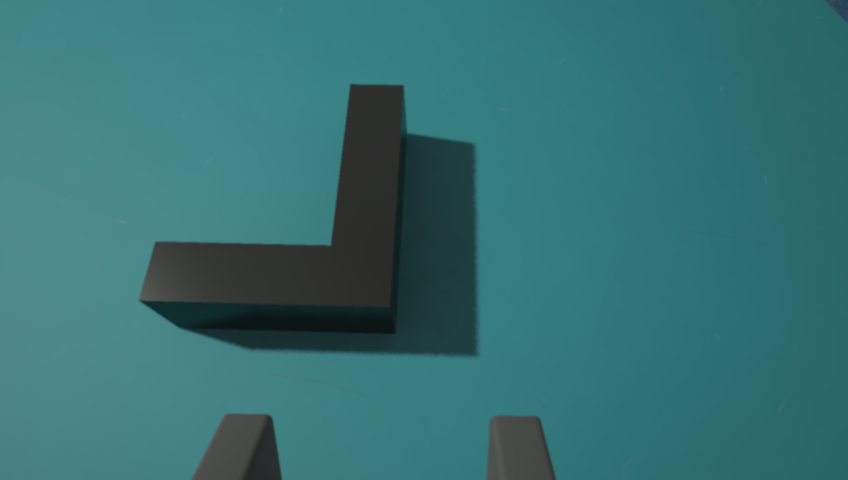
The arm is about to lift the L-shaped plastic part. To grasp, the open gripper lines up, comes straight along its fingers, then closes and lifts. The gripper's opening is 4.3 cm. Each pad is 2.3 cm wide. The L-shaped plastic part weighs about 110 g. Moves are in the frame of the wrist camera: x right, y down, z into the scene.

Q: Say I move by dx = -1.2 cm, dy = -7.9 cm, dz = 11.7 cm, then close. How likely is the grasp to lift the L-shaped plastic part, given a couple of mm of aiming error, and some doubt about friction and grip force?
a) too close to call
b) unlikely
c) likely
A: c

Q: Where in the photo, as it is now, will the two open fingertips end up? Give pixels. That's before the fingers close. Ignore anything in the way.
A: (325, 160) and (426, 160)

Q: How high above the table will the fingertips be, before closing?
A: 1.6 cm
